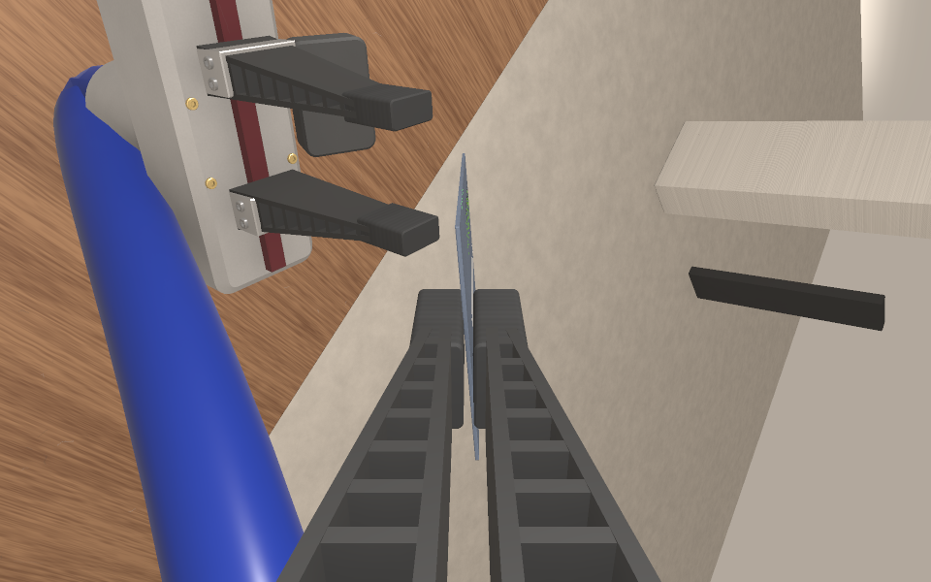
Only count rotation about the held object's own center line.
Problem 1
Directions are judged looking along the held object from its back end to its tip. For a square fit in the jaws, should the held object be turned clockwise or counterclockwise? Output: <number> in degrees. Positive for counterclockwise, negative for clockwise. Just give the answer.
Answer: -4
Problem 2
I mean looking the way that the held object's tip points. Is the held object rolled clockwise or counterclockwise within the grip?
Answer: counterclockwise
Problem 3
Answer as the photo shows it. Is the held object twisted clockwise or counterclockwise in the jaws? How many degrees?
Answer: 4 degrees counterclockwise
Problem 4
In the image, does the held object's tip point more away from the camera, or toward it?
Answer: away
